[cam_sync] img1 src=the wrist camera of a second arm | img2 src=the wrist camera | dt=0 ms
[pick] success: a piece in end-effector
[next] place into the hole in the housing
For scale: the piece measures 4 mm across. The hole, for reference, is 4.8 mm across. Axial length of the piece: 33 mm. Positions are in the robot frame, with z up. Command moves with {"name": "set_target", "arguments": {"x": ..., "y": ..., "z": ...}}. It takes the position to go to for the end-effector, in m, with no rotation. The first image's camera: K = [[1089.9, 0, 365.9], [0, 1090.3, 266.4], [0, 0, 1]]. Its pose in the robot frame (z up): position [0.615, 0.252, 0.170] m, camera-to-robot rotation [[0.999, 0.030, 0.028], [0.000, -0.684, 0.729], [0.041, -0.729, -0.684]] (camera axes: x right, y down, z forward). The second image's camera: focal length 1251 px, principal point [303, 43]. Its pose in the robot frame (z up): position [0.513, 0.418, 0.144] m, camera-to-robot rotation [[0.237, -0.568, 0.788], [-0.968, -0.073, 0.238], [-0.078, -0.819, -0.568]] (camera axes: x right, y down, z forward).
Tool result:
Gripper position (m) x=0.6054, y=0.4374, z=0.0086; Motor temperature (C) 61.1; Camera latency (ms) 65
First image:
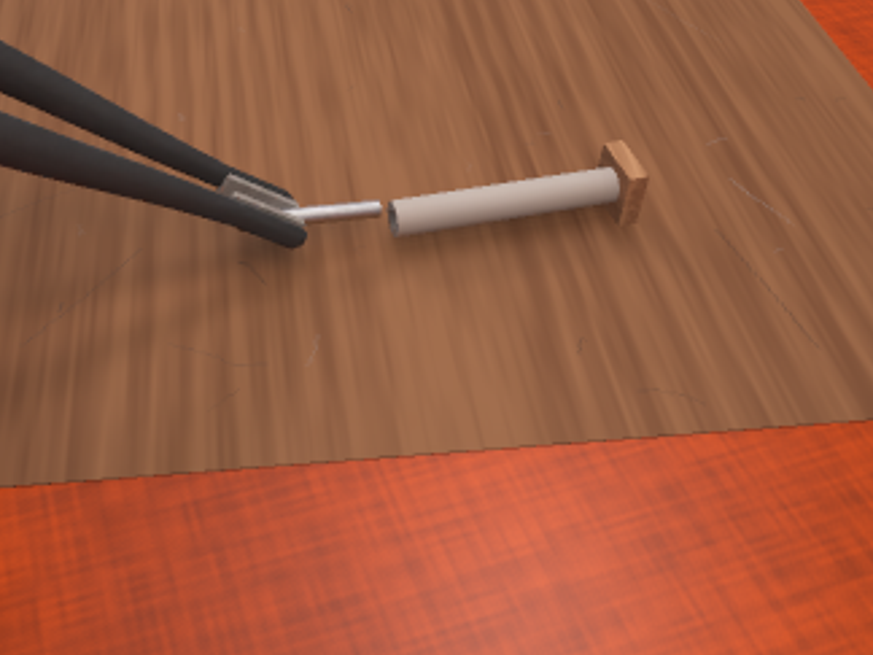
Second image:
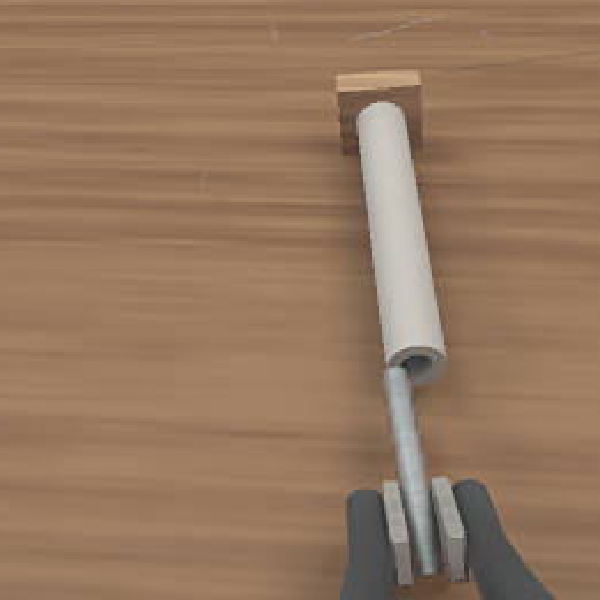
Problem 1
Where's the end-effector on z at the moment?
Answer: 0.0086 m
